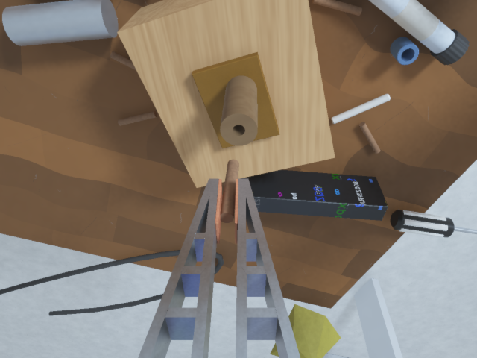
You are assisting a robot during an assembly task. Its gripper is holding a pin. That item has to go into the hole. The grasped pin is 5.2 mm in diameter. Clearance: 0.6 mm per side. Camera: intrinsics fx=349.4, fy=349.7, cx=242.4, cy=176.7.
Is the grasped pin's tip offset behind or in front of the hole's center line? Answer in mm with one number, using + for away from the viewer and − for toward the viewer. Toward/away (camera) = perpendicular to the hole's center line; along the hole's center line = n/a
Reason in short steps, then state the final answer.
Tip at (233, 164), hole at (238, 130)
Gap along the axis ≈ 30.6 mm
Pushed straight in, it lands at (236, 127)
Its miss has a component of 2.6 px toward the viewer
Scale that way ≈ 1.7 px/mm
Offset = 2.6 / 1.7 = 1.5 mm
So: -1.5
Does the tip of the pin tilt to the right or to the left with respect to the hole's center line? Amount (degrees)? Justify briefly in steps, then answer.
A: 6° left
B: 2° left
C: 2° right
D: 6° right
Tip at (233, 164)
30 mm back along its center line: (227, 211)
If it were straight, that would be at (229, 213)
The difference has a component of 2.4 px to the left
At about 2.71 px/mm, that's 2.4 / 2.71 = 0.9 mm
Its tail end leans asin(0.9 / 30) = 2° that way, so its tip points to the right
So: C
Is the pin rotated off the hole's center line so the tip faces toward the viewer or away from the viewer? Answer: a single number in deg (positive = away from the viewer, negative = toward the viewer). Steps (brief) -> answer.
Tip at (233, 164)
30 mm back along its center line: (227, 211)
If it were straight, that would be at (229, 213)
The difference has a component of 1.1 px toward the viewer
At about 1.92 px/mm, that's 1.1 / 1.92 = 0.6 mm
Its tail end leans asin(0.6 / 30) = 1° that way, so its tip points away from the viewer
So: 1
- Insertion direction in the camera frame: [0.03, -0.63, 0.77]
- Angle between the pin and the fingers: 3°
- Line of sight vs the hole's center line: 32°
